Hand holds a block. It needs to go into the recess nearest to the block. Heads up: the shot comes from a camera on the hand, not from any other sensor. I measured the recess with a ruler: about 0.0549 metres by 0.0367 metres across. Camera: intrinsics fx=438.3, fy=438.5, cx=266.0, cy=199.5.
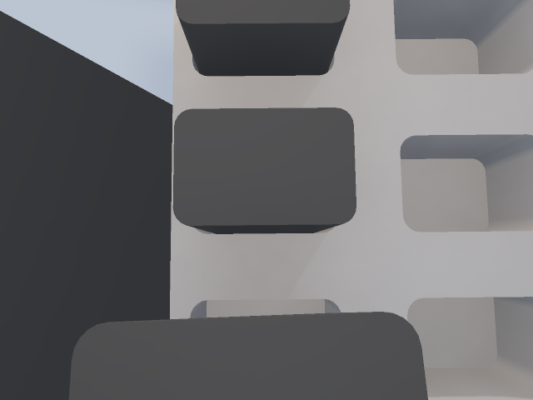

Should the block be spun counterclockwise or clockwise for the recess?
Clockwise
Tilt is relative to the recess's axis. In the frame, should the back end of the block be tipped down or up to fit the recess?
down
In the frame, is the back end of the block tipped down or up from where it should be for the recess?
up
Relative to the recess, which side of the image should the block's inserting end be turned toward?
Left
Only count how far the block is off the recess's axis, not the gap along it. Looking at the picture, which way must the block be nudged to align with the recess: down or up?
Up
